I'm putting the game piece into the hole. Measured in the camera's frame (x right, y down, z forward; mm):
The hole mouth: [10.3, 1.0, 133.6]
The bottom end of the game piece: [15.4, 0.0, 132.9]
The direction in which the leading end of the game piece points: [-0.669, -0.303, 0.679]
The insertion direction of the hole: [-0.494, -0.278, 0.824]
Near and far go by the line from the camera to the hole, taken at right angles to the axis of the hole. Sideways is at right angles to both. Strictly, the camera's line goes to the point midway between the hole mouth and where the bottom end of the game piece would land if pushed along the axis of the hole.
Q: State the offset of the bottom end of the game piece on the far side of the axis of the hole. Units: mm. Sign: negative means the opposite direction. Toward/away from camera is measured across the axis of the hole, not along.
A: 3.1
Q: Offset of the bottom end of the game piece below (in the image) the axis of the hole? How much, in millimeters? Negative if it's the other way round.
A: -3.2
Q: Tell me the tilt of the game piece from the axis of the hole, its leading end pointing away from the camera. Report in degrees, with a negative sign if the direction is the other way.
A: -12.8
